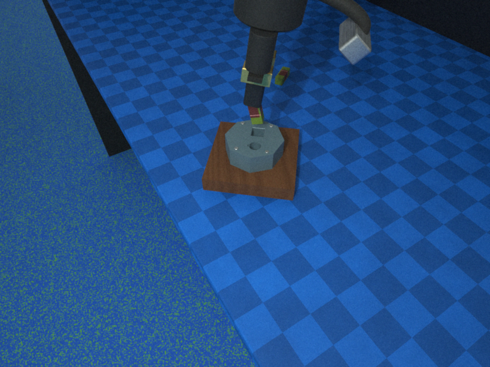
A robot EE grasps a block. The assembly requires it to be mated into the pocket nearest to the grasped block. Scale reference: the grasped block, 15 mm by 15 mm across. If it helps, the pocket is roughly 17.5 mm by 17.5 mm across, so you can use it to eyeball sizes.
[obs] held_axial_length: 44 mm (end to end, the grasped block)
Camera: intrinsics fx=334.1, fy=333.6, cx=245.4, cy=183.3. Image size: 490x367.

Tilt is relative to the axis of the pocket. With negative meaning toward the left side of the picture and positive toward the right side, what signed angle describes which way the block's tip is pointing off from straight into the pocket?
+11.9°
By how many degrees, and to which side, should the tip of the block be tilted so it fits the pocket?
11.9° to the left
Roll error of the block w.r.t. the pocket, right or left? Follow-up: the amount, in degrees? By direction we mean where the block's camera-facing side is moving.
Unclear from this view: probably between 17.0° left and 17.0° right. A closer look or another angle would help.
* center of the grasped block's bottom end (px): [258, 120]
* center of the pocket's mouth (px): [257, 132]
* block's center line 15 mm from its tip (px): [256, 112]
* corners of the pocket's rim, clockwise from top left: [252, 127], [264, 128], [263, 136], [251, 135]
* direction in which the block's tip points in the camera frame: [0.21, 0.65, 0.74]
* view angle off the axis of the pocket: 50.1°
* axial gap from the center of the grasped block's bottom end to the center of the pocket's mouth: 21.6 mm
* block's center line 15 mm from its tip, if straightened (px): [258, 111]
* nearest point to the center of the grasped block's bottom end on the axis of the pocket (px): [258, 119]
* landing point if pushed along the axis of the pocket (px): [257, 132]
